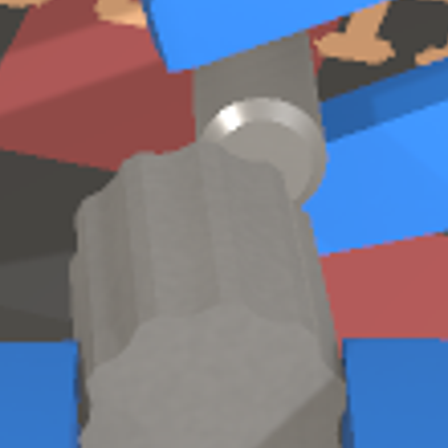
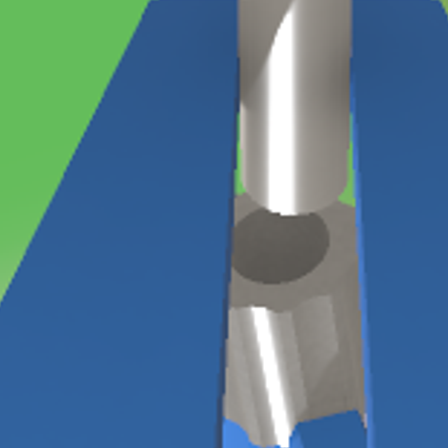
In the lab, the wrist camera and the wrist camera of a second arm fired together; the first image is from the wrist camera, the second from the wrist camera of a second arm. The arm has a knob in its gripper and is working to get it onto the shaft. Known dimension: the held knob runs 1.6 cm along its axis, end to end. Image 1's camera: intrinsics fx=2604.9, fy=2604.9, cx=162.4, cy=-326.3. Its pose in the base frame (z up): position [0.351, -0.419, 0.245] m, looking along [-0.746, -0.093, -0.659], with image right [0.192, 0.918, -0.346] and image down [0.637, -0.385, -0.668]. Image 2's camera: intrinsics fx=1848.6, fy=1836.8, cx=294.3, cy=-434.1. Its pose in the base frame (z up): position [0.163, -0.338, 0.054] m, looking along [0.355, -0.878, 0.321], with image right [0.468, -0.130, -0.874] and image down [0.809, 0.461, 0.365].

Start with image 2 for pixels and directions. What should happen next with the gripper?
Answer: Swing the knob's back end 7 degrees left, pivoting on its leading end. Move the knob 0.0013 m right and 0.0044 m closer to the camera. Then push it straight on.
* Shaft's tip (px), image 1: (262, 165)
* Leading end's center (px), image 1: (191, 248)
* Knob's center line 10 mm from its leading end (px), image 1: (205, 351)
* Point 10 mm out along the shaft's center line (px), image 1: (269, 239)
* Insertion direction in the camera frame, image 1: [-0.01, -0.25, 0.97]
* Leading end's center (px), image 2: (277, 243)
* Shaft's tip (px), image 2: (294, 182)
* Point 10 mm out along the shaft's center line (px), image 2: (294, 275)
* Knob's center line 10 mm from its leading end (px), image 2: (292, 330)
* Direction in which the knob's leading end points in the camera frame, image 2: [-0.12, -0.89, -0.44]
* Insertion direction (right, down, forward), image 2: [0.00, -0.89, -0.46]
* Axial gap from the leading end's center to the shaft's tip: 0.0113 m
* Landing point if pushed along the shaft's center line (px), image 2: (277, 140)
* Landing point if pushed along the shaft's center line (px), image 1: (188, 164)
